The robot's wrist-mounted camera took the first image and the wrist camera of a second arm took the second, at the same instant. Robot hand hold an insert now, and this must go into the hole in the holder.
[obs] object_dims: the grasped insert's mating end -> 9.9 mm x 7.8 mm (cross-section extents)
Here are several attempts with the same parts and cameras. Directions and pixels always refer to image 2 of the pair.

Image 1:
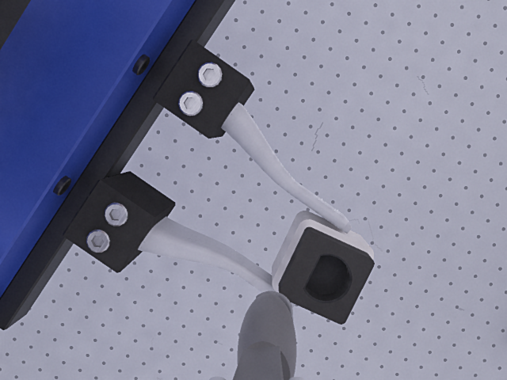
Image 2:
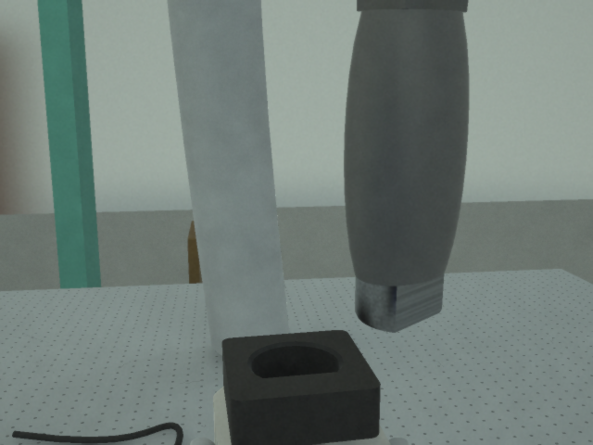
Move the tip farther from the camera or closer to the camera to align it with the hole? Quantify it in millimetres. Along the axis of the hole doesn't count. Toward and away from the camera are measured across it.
7.2 mm farther

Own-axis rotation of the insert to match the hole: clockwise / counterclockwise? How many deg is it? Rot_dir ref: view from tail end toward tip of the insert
31 degrees clockwise

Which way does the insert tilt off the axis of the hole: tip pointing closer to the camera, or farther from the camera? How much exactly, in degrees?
3 degrees farther
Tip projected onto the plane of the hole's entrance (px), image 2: (396, 391)
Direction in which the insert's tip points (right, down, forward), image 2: [0.00, 0.96, 0.27]
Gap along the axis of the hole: 9.3 mm

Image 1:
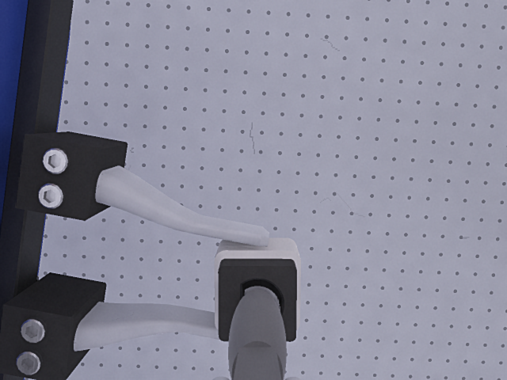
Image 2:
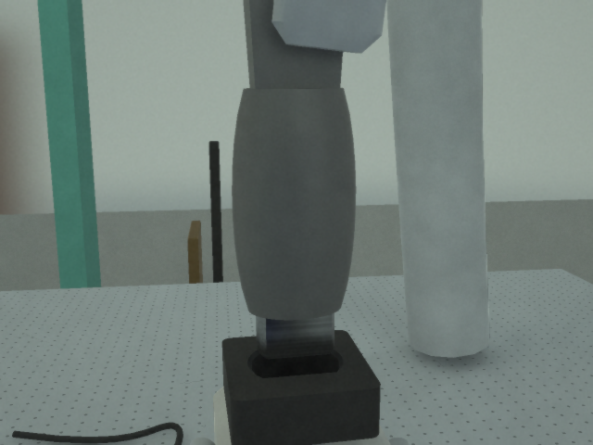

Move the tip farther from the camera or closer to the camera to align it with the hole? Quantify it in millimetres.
0.0 mm

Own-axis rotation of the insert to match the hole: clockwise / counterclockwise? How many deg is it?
0 degrees

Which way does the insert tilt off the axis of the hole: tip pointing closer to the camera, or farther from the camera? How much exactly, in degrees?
0 degrees
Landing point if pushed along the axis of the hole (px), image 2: (295, 360)
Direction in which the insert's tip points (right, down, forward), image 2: [0.00, 0.97, 0.23]
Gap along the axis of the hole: 1.8 mm

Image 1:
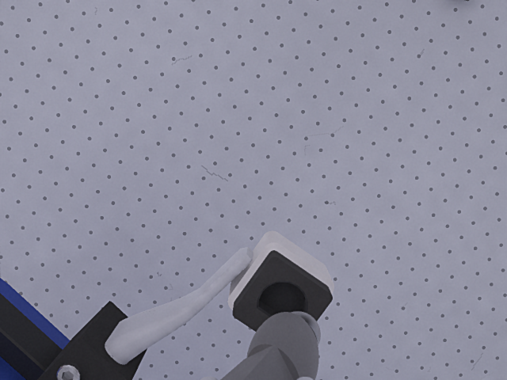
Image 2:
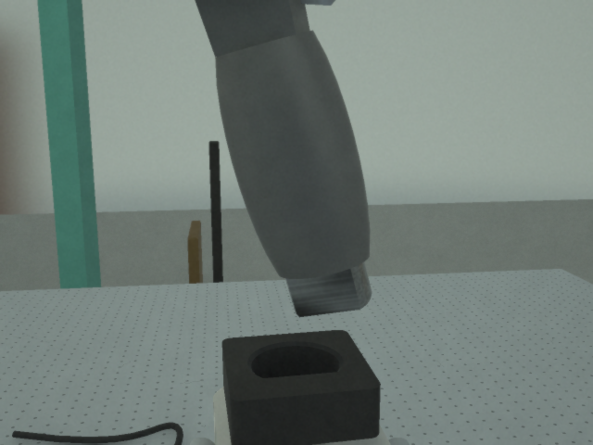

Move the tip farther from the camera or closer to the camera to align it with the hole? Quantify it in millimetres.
0.1 mm farther

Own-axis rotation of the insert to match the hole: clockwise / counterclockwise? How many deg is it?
26 degrees counterclockwise

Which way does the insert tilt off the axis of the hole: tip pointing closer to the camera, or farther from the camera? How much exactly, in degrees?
2 degrees farther
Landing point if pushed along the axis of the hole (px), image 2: (333, 361)
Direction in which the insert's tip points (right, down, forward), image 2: [0.26, 0.93, 0.25]
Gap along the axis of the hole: 7.7 mm
